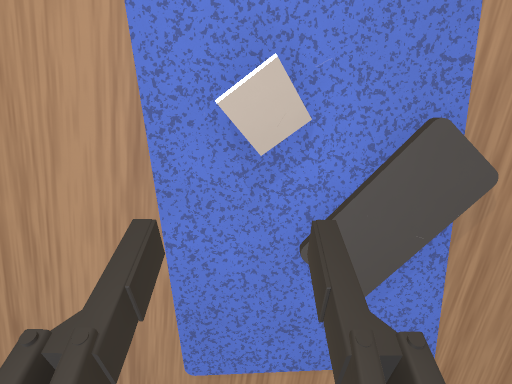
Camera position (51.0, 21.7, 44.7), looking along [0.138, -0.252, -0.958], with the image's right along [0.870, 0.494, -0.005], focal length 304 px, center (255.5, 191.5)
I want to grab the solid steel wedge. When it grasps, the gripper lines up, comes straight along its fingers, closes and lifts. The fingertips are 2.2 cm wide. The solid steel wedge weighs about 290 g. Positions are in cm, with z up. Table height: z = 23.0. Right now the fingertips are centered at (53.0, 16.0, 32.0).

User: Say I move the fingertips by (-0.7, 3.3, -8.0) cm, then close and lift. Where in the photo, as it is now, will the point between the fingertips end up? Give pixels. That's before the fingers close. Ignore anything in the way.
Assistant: (257, 143)

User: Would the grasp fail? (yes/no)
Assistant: yes

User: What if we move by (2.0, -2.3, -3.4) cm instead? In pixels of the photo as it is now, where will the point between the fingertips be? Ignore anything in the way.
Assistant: (249, 258)

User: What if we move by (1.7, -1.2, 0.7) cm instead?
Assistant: (254, 282)

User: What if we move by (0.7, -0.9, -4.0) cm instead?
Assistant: (242, 225)
